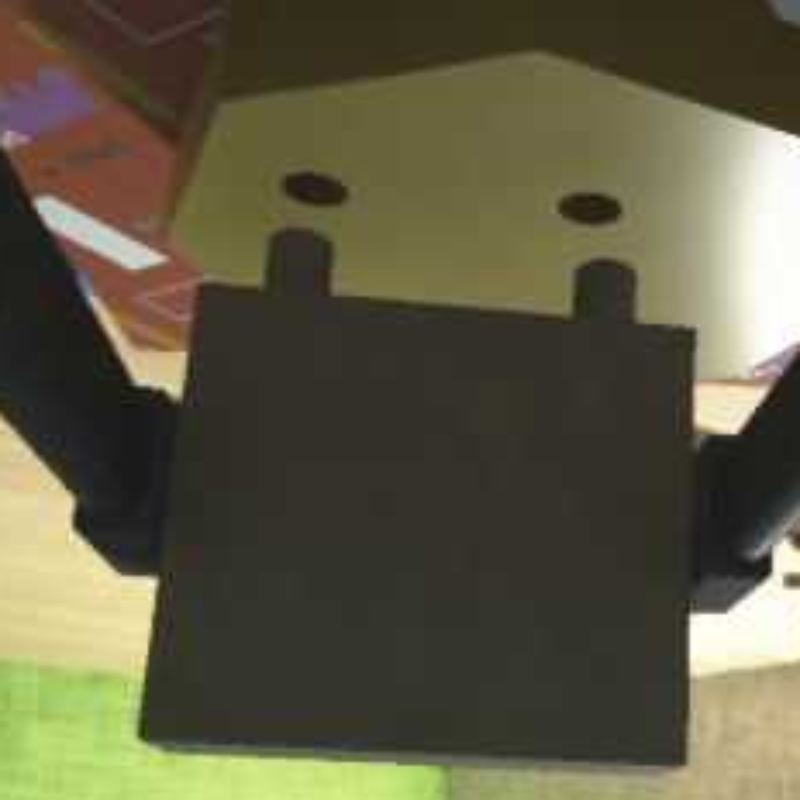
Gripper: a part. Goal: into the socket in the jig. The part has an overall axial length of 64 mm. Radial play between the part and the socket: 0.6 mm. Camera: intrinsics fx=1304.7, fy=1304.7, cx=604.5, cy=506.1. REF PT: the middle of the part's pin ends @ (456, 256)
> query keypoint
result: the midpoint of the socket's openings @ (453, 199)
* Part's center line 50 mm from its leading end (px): (427, 639)
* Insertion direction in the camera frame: [0.04, -0.96, 0.28]
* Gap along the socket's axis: 16 mm
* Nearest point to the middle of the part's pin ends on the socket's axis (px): (446, 300)
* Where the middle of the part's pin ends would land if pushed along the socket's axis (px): (464, 148)
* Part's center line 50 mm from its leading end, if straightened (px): (427, 639)
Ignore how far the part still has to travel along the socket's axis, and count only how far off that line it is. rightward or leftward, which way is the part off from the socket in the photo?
rightward
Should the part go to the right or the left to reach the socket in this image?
The left
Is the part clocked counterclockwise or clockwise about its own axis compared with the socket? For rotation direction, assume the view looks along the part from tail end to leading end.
Clockwise
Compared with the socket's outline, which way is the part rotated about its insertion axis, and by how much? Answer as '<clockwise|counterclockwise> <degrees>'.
clockwise 3.9
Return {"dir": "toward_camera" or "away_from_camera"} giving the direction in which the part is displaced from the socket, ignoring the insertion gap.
{"dir": "toward_camera"}
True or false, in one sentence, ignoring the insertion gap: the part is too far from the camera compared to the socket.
False, it is not too far from the camera.
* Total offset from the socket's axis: 14 mm
